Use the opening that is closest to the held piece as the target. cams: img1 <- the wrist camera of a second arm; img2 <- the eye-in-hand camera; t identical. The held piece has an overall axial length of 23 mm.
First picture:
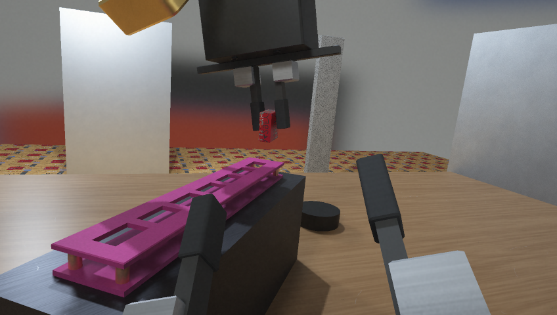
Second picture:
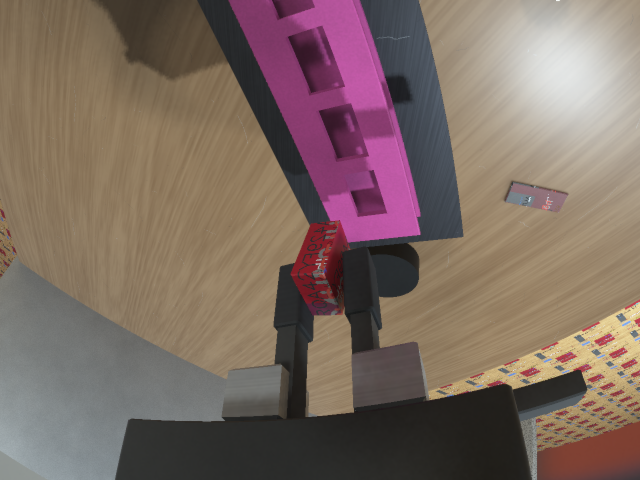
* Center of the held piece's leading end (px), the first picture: (268, 139)
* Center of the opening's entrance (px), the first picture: (256, 164)
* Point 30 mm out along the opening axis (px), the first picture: (258, 128)
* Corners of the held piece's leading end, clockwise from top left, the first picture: (258, 141), (266, 136), (277, 138), (270, 142)
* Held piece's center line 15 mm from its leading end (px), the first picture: (269, 121)
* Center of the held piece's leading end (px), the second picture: (333, 242)
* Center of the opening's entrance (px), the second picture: (365, 194)
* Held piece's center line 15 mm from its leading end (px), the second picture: (323, 275)
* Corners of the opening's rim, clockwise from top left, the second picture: (341, 175), (373, 169), (387, 213), (357, 216)
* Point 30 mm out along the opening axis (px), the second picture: (353, 256)
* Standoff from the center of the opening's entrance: 2.21 cm
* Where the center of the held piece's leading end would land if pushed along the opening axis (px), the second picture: (344, 200)
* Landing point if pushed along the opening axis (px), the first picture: (266, 165)

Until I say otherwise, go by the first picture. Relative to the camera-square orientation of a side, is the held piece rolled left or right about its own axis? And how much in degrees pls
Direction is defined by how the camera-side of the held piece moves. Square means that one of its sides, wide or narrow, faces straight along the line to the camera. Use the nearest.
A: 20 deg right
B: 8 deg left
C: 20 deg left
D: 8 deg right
C

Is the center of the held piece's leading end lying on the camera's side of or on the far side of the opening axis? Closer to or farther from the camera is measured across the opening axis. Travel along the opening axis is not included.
Camera's side

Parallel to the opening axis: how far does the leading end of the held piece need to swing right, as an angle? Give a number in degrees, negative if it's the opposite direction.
-2

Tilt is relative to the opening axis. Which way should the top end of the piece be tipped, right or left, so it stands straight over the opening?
It should be tipped right.

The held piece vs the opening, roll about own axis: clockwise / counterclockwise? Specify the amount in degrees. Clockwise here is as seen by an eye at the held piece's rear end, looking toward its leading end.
1 deg clockwise

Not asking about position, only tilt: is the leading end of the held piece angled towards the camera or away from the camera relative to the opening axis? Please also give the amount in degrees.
5 deg away

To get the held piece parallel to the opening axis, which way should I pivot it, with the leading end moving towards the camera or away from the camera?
Towards

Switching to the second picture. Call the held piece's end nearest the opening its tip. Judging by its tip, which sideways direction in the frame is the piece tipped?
Right

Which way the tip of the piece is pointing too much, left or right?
It points too much to the right.
